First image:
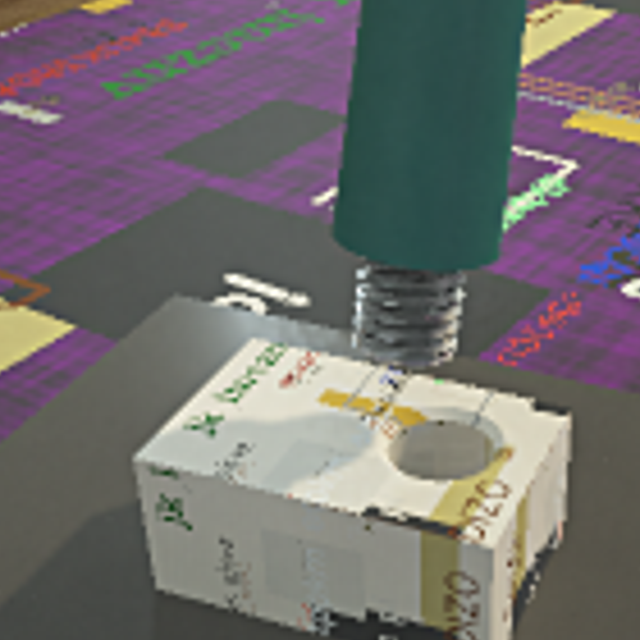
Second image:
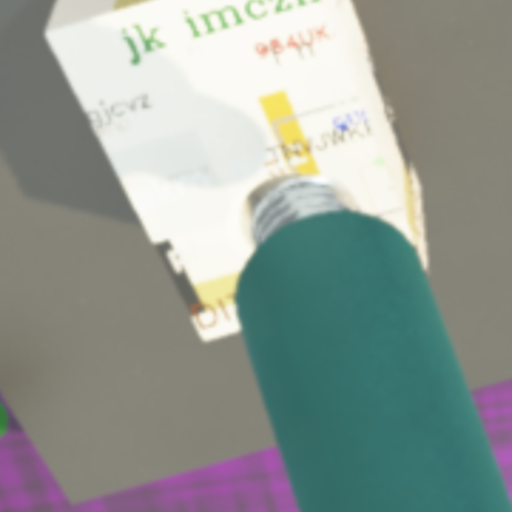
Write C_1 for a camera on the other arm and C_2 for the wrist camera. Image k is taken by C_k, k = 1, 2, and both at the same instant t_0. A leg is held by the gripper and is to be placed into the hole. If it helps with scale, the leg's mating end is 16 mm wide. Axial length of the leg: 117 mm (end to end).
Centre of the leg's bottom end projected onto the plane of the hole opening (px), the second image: [306, 173]
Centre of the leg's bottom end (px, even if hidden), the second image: [305, 220]
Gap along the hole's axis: 12 mm
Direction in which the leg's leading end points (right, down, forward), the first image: [-0.15, 0.88, 0.44]
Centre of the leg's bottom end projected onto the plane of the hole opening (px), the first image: [404, 414]
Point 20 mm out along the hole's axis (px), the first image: [441, 330]
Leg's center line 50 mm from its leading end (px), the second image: [389, 460]

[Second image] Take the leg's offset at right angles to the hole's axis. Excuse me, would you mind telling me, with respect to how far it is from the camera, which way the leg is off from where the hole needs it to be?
Too near the camera

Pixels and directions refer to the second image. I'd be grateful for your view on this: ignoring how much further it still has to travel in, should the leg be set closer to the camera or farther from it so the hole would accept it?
farther
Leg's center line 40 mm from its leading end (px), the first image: [435, 82]
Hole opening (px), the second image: [293, 225]
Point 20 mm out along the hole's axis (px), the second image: [290, 306]

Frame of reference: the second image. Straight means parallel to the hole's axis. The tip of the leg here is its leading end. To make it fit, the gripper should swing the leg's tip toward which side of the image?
Right

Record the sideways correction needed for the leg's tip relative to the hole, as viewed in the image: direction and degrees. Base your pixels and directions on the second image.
Right, 12°
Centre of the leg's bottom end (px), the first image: [403, 347]
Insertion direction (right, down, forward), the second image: [-0.13, -0.52, 0.84]
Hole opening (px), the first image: [441, 442]

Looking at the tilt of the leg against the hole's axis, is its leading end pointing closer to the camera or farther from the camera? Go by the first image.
Closer
